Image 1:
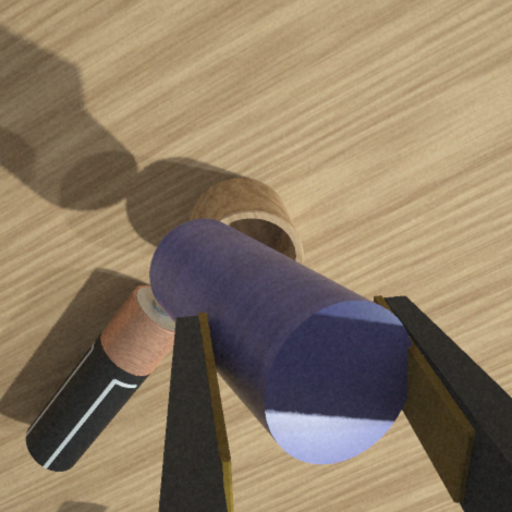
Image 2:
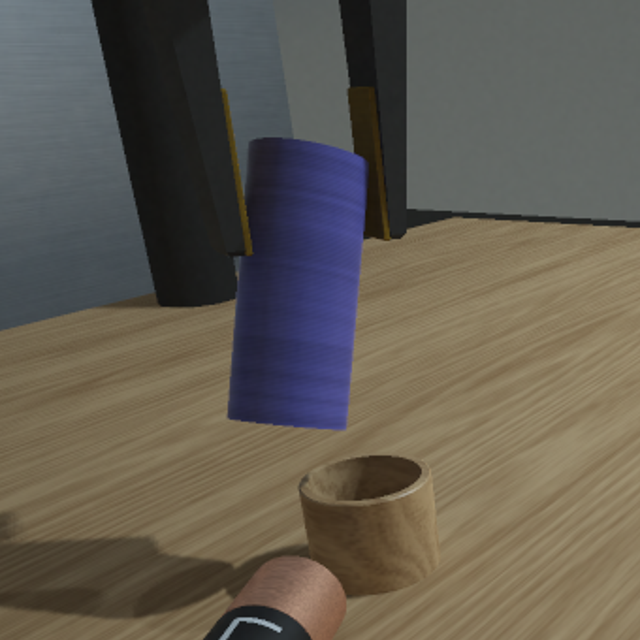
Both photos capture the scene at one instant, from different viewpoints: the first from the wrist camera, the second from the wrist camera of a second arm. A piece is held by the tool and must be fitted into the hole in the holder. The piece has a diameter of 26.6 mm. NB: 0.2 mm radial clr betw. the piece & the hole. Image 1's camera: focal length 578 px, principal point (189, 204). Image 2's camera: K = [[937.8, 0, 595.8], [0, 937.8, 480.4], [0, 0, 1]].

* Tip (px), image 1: (200, 270)
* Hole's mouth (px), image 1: (248, 261)
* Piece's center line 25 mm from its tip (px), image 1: (242, 303)
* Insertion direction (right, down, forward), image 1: [-0.05, -0.42, 0.91]
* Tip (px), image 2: (287, 423)
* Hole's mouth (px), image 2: (365, 477)
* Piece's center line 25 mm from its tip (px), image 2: (296, 316)
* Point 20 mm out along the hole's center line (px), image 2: (354, 398)
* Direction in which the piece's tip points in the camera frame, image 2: [-0.10, 0.99, 0.07]
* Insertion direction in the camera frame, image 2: [0.03, 0.91, 0.41]
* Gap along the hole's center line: 15.0 mm
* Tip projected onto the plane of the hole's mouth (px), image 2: (298, 482)
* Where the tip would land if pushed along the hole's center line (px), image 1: (197, 242)
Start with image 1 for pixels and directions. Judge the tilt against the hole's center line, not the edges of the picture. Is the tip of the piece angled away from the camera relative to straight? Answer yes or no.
yes
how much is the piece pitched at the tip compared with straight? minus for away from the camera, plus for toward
-10°
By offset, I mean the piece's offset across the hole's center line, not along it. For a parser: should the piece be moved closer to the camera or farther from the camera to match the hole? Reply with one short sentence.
It should be moved farther from the camera.
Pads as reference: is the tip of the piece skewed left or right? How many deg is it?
Left, 17°
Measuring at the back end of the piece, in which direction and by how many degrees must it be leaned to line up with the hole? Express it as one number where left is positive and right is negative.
+19°
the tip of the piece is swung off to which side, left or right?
left
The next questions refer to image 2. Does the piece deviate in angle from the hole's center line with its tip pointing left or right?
Left
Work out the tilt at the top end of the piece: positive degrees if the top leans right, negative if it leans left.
+13°
